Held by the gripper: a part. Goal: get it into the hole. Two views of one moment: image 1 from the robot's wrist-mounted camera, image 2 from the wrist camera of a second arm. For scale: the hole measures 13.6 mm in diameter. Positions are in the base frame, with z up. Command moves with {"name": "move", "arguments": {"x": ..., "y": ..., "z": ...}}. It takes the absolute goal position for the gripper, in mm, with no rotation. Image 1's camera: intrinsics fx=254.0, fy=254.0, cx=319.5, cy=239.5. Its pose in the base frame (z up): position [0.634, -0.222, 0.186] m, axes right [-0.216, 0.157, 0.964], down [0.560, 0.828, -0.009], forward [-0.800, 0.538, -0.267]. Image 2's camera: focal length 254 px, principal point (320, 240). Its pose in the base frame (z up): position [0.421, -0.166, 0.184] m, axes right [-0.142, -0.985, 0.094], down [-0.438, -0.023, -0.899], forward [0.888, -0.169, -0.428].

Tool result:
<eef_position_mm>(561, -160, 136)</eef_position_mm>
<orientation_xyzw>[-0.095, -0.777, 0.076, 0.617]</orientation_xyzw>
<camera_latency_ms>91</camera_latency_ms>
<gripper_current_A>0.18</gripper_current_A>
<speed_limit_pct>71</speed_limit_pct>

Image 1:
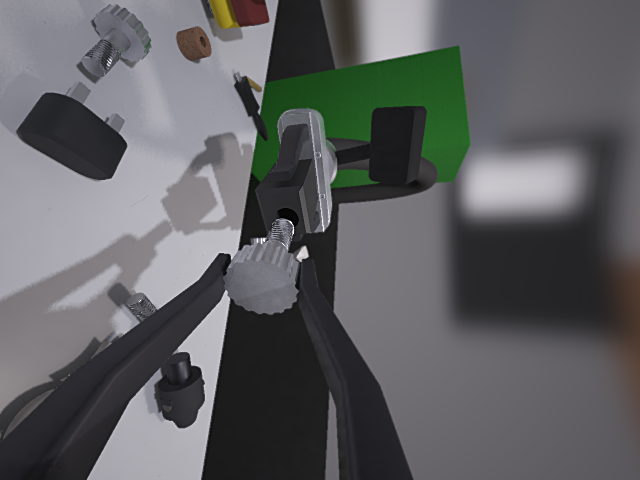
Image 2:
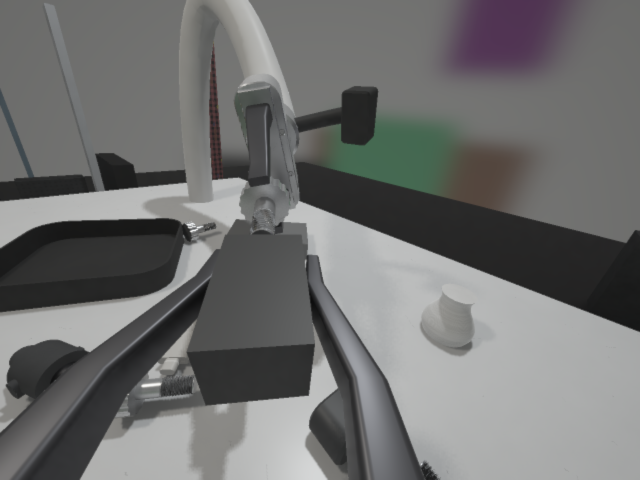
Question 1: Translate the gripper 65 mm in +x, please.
{"name": "move", "arguments": {"x": 626, "y": -160, "z": 136}}
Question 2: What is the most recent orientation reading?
[-0.095, -0.777, 0.076, 0.617]
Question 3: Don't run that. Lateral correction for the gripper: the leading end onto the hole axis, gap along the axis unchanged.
{"name": "move", "arguments": {"x": 561, "y": -159, "z": 136}}
